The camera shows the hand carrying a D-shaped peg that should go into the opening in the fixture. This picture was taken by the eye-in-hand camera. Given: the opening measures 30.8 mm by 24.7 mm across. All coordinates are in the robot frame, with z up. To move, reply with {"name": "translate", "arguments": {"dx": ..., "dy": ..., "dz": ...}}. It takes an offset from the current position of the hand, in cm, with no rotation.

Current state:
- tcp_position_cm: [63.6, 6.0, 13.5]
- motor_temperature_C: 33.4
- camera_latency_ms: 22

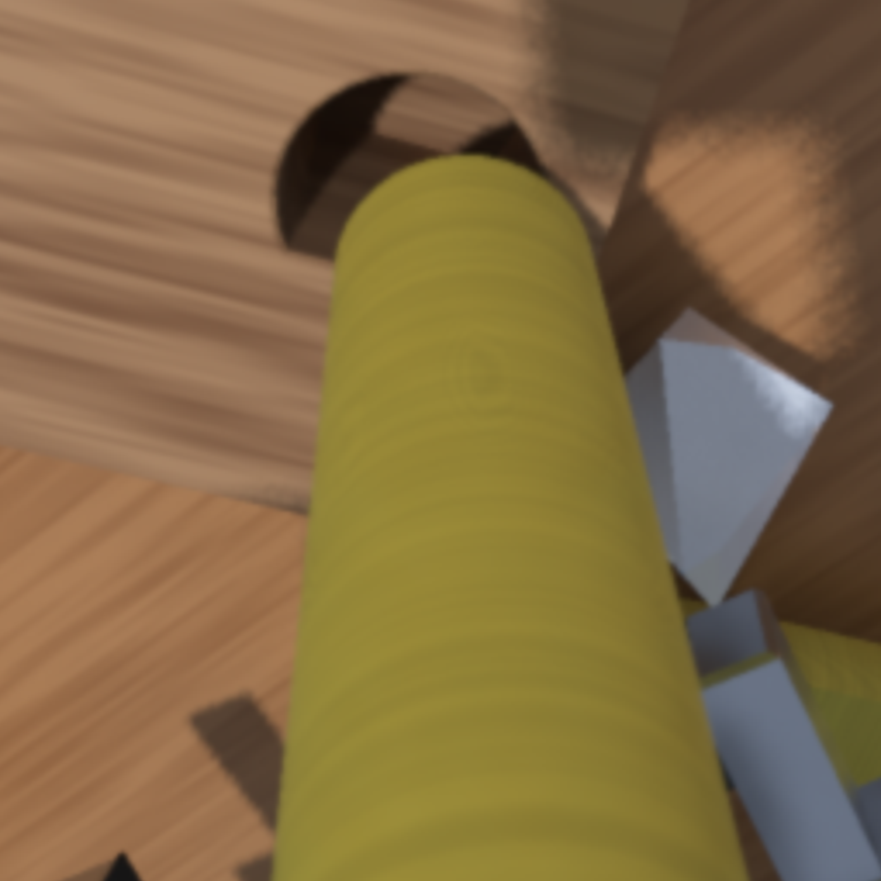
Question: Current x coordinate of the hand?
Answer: 63.6 cm
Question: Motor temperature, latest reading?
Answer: 33.4 C
